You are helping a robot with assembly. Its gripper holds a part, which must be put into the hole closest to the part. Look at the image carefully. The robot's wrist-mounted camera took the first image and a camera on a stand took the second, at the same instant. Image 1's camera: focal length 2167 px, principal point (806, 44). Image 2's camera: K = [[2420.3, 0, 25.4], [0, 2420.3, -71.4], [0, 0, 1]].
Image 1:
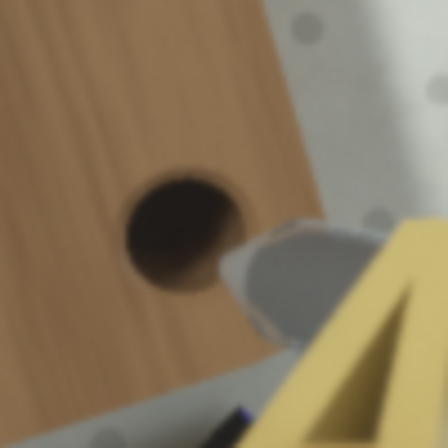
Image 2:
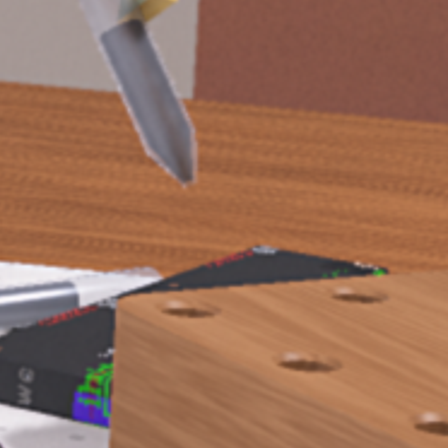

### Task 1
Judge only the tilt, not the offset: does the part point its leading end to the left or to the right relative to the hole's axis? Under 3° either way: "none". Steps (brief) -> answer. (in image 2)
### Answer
Leading end at (190, 184)
30 mm back along its center line: (117, 22)
If it were straight, that would be at (200, 3)
The difference has a component of 82.0 px to the left
At about 6.13 px/mm, that's 82.0 / 6.13 = 13.4 mm
Its rear end leans asin(13.4 / 30) = 27° that way, so its leading end points to the right
Final answer: right
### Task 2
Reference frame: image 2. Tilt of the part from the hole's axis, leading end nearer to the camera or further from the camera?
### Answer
further
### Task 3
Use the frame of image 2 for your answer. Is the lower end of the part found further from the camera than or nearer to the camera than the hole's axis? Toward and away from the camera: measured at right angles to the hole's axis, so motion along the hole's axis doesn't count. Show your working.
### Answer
Leading end at (190, 184), hole at (187, 309)
Gap along the axis ≈ 21.3 mm
Pushed straight in, it lands at (182, 310)
Its miss has a component of 2.1 px nearer to the camera
Scale that way ≈ 1.44 px/mm
Offset = 2.1 / 1.44 = 1.5 mm
Final answer: nearer
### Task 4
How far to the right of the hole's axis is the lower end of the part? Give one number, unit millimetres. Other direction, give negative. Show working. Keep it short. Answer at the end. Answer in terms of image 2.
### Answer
Leading end at (190, 184), hole at (187, 309)
Gap along the axis ≈ 21.3 mm
Pushed straight in, it lands at (182, 310)
Its miss has a component of 5.0 px to the left
Scale that way ≈ 6.04 px/mm
Offset = 5.0 / 6.04 = 0.8 mm
Final answer: -0.8
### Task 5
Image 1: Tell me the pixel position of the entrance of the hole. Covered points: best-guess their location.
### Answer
(187, 237)
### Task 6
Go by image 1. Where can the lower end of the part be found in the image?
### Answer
(232, 267)
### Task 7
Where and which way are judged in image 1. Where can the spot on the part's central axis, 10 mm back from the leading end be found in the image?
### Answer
(318, 287)
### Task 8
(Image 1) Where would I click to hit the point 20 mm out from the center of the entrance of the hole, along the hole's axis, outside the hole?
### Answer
(212, 281)
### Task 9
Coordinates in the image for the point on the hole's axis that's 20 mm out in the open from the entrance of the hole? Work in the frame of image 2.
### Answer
(194, 190)
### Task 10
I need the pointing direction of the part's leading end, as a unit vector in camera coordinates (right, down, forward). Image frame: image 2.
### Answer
[0.41, 0.90, 0.17]
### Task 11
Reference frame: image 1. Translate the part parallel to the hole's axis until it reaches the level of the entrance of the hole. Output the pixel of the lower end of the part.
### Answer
(203, 222)
